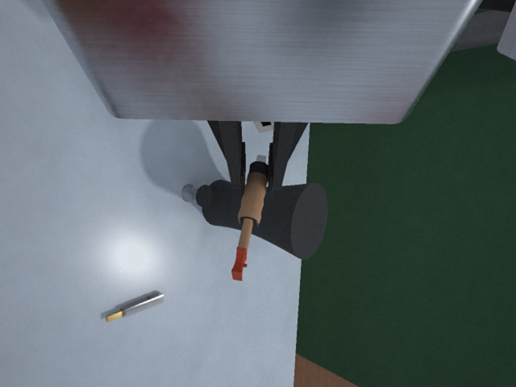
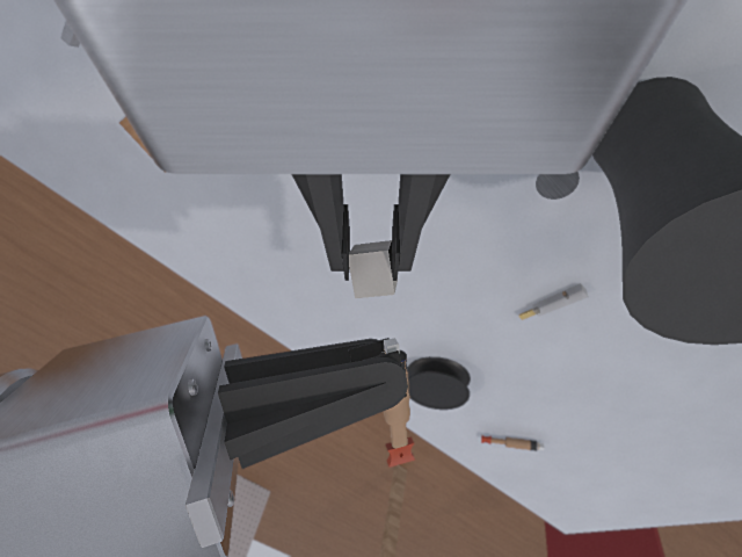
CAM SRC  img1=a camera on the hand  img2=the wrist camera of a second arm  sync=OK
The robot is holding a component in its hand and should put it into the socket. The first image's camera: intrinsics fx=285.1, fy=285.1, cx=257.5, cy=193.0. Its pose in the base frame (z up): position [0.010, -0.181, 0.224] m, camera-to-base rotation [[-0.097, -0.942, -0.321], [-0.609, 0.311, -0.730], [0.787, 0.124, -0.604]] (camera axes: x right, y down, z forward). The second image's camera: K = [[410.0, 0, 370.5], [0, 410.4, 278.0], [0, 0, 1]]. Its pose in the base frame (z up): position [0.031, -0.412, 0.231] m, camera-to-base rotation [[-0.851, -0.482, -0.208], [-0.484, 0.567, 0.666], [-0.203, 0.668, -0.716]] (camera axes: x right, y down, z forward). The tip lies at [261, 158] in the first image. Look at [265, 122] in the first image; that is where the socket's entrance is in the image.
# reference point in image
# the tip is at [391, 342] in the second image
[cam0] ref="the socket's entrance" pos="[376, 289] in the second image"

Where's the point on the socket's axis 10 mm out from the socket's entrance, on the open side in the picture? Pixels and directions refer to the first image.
[265, 136]
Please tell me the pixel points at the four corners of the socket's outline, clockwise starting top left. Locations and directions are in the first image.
[259, 120], [268, 118], [271, 124], [263, 126]
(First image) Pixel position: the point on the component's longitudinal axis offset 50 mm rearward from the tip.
[243, 246]
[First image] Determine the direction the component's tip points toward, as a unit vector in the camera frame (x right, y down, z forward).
[0.17, -0.83, 0.53]
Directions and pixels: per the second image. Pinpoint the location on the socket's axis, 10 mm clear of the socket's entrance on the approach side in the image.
[380, 314]
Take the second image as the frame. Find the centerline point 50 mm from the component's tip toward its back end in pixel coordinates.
[399, 438]
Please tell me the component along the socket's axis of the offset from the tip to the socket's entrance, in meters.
0.0226 m
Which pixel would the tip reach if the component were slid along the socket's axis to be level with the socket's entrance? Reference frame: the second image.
[382, 287]
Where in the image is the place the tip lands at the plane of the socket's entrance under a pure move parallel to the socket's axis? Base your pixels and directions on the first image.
[263, 125]
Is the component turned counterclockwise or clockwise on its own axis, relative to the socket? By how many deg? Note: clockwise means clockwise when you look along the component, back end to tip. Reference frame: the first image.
Unclear from this view: somewhere between 32.0° clockwise and 4.0° clockwise. A closer look or another angle would help.
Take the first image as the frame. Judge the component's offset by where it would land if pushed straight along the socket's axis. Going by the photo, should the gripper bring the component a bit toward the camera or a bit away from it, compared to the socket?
A bit toward the camera, 2.7 mm.
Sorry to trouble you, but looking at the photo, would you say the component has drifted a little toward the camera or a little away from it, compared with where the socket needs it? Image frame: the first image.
away
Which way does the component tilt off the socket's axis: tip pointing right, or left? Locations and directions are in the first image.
Right
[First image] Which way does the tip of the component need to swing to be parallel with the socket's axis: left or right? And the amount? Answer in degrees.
Left, 7.0°
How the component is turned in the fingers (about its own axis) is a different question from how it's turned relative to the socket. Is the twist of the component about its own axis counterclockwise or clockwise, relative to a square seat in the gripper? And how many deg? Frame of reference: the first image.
Can't tell exactly from this view: probably between 9.0° clockwise and 19.0° counterclockwise. A closer look or another angle would help.
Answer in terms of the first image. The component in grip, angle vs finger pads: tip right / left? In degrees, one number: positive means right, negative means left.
9.1
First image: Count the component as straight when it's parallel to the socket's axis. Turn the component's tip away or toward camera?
toward
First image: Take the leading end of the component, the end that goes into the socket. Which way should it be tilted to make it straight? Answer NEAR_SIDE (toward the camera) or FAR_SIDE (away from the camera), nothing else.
NEAR_SIDE
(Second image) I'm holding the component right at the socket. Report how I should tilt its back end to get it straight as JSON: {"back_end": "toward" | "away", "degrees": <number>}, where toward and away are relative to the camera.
{"back_end": "toward", "degrees": 6.4}
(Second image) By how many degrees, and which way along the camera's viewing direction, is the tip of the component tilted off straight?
6.4° toward the camera
